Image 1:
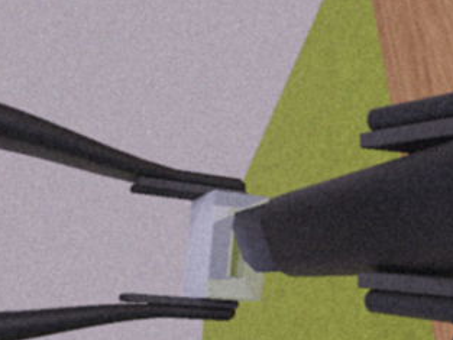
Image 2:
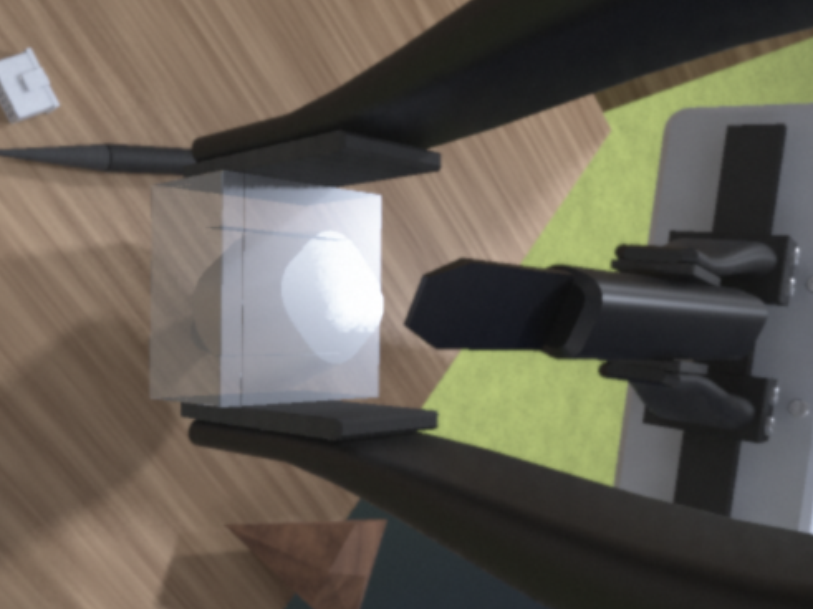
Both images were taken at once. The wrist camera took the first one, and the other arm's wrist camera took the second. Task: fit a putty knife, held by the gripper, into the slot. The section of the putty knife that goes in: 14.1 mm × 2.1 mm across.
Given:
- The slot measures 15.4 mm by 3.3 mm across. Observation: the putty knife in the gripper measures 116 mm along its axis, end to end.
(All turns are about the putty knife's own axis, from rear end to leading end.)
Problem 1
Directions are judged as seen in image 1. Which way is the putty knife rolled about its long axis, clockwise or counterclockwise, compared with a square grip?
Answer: Counterclockwise
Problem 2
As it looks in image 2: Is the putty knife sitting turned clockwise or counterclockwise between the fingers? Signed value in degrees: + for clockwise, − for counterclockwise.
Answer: 20
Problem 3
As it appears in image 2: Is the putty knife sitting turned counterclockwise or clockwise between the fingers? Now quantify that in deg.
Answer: Clockwise, 20°
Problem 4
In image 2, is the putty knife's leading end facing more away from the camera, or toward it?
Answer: Toward
